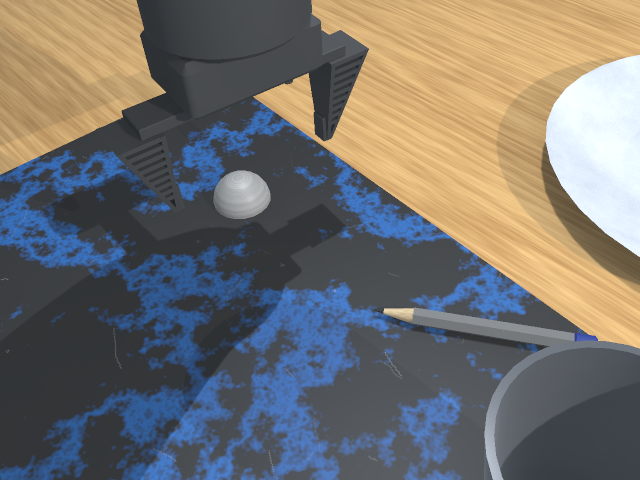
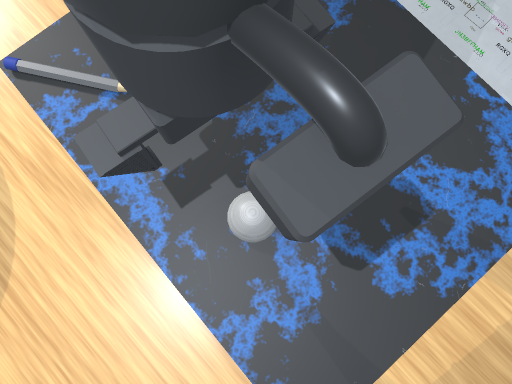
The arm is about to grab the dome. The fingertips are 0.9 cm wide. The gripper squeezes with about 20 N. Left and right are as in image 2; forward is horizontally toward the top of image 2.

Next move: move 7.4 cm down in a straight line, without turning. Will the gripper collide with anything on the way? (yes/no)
yes
